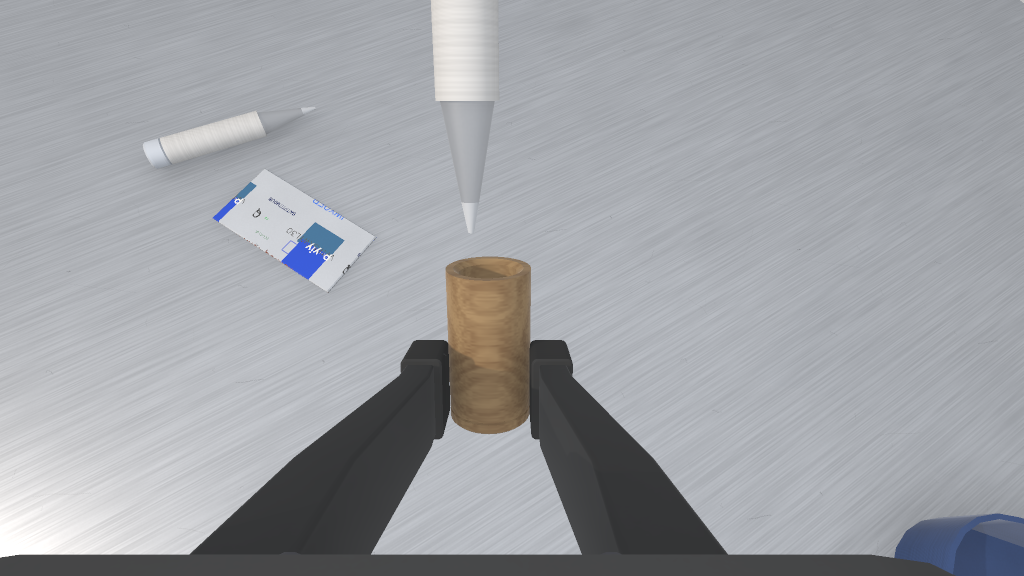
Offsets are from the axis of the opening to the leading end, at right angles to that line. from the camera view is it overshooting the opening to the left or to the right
to the left

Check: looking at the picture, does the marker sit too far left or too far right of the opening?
Too far left

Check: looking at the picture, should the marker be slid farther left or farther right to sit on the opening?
Farther right
